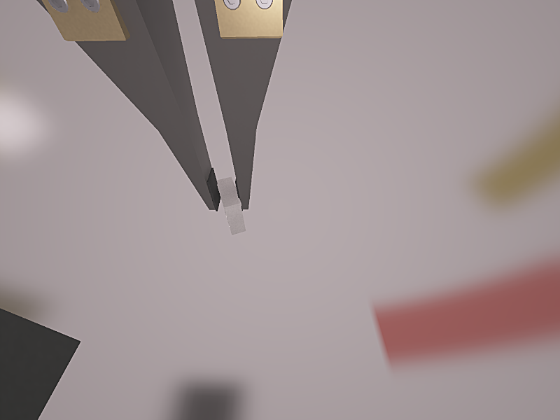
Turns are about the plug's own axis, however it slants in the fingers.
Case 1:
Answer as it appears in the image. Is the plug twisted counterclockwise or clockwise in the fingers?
Counterclockwise
